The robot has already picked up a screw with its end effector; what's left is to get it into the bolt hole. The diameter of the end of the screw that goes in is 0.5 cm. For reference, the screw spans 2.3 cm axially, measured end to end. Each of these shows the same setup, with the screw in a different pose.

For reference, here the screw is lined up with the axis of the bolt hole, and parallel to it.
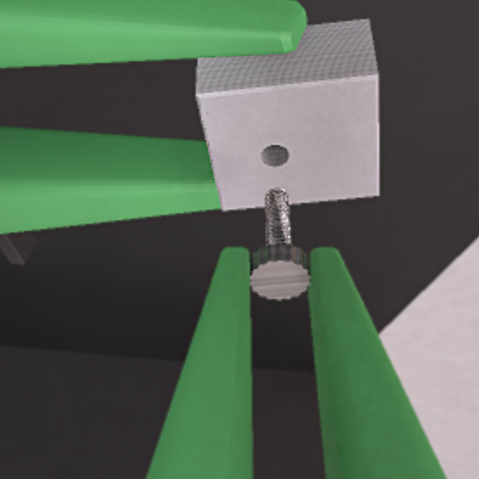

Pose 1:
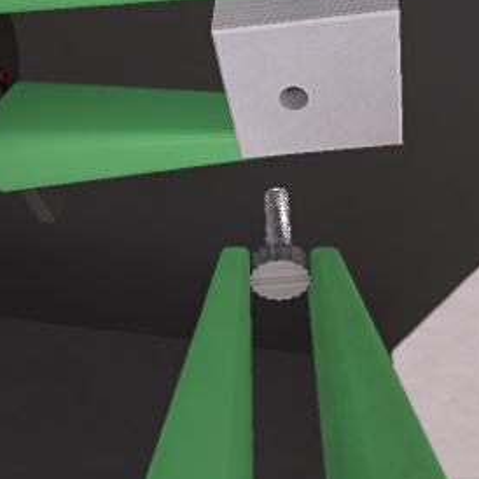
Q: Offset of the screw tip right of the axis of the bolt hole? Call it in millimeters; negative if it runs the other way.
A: -2.8
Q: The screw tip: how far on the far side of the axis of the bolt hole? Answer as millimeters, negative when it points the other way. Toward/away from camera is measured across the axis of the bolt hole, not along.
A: +10.3
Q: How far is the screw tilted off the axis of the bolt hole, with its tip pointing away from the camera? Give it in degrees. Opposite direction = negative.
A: 0
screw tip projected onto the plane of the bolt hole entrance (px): x=279, y=135

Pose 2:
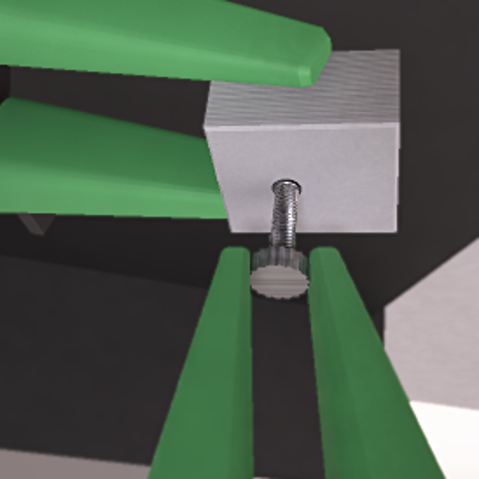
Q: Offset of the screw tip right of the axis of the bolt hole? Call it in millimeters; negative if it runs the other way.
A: +0.1
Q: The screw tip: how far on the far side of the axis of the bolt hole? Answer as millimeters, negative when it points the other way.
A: -0.3
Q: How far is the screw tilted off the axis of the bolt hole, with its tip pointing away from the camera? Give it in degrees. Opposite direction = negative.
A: 0
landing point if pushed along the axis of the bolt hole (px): x=287, y=188

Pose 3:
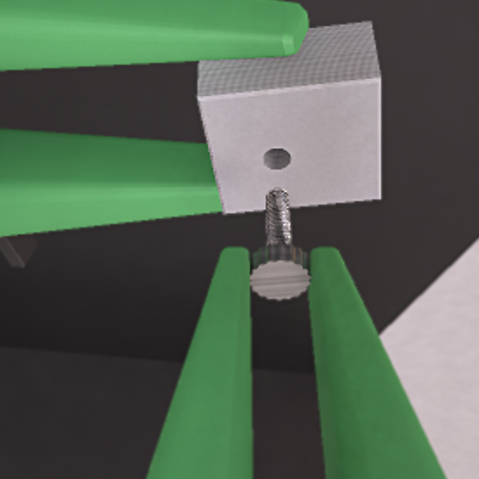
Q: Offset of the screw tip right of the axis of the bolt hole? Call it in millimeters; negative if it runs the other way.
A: -0.2
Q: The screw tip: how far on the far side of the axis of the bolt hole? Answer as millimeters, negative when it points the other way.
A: +0.1
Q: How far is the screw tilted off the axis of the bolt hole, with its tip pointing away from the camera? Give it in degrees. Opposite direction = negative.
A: 0
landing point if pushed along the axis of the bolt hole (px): x=275, y=159

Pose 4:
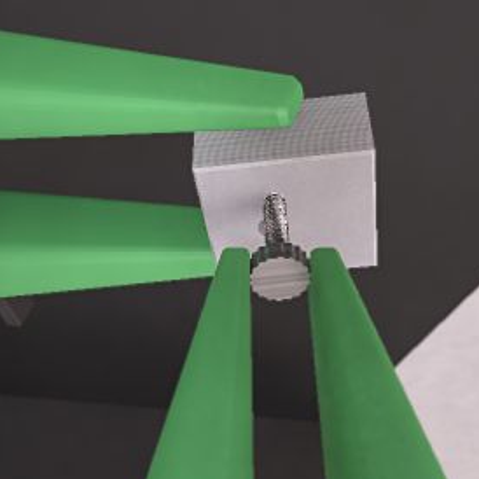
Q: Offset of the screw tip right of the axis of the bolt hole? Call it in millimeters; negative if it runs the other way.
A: +0.6
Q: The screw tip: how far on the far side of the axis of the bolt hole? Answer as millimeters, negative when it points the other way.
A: -7.9
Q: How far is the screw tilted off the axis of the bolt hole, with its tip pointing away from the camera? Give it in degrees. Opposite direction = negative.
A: +2
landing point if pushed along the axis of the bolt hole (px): x=274, y=200

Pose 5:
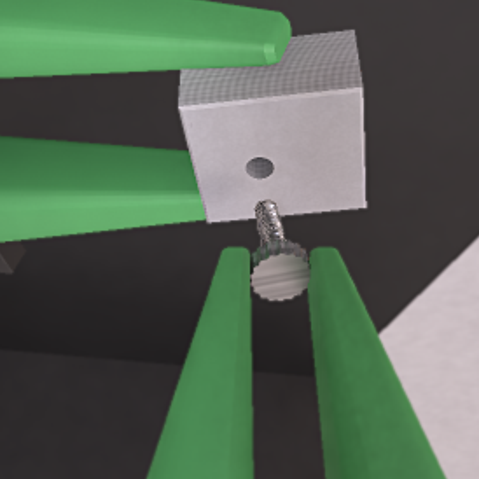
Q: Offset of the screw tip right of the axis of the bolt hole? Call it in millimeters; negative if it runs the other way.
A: +1.1
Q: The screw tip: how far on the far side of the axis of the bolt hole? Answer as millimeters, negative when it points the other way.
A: +2.9
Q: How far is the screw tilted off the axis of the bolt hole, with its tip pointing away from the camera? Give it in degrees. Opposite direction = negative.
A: +10
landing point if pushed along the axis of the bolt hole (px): x=265, y=178

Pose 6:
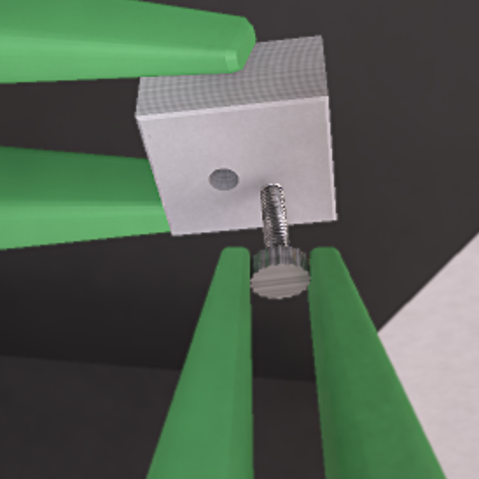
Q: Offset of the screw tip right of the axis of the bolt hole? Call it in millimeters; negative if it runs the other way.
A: +10.0
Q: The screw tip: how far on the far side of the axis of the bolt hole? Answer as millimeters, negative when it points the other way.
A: +1.2
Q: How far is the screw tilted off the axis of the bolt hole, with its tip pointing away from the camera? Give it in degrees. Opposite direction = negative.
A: -5
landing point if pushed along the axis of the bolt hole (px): x=271, y=183
